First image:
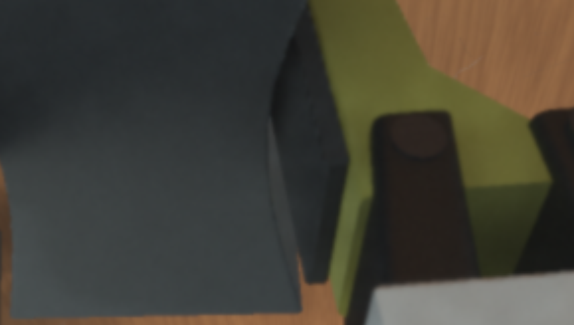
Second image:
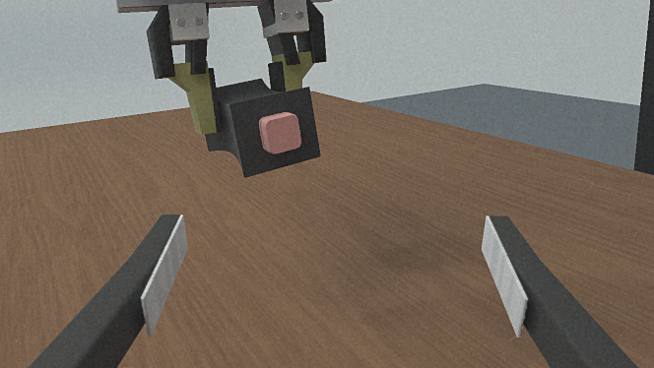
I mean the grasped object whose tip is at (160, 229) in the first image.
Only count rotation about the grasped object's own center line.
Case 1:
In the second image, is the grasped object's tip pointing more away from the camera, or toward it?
Toward

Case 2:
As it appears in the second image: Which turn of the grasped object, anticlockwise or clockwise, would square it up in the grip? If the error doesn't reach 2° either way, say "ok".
Clockwise

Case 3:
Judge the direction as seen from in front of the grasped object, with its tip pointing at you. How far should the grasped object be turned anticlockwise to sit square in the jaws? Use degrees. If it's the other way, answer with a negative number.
-5
